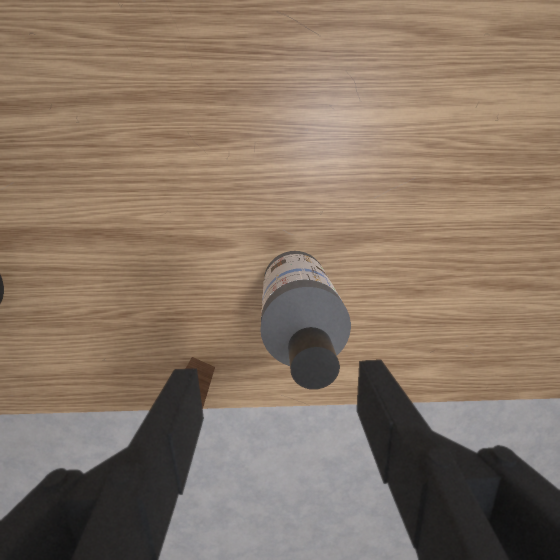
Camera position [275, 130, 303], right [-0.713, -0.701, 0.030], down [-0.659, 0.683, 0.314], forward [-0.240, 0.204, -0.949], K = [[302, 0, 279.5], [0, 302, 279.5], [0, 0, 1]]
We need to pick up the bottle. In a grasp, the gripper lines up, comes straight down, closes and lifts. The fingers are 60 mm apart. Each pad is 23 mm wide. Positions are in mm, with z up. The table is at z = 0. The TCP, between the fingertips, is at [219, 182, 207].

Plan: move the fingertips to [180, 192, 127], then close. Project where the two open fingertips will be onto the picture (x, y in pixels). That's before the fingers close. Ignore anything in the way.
[262, 357] and [351, 353]

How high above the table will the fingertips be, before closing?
127 mm

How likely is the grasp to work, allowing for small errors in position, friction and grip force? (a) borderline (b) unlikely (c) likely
c
